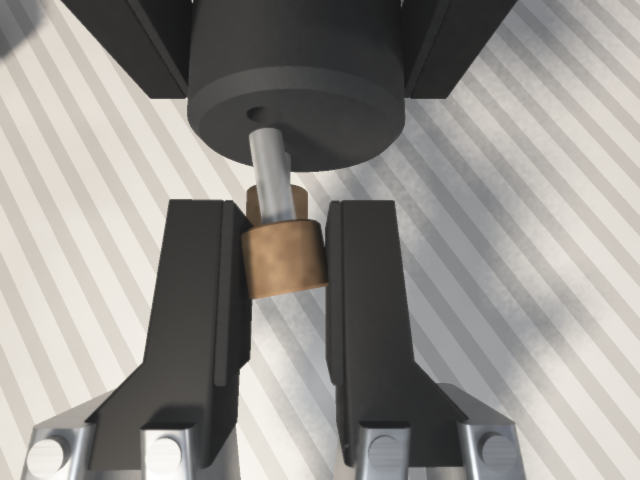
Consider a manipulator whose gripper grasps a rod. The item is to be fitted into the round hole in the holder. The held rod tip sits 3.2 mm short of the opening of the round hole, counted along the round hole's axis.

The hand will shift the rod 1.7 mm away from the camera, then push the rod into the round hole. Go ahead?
No. That move goes the wrong way. Tilt the rod's rear end 10 degrees left, pivoting on its tip. Move the rod 1.7 mm toward the camera. Then slide it straight in.
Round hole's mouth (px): (264, 115)
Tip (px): (265, 135)
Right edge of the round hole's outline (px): (281, 117)
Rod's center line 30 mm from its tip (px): (291, 292)
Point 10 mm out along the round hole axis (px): (262, 166)
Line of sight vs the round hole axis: 63 degrees
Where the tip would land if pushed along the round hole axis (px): (265, 120)
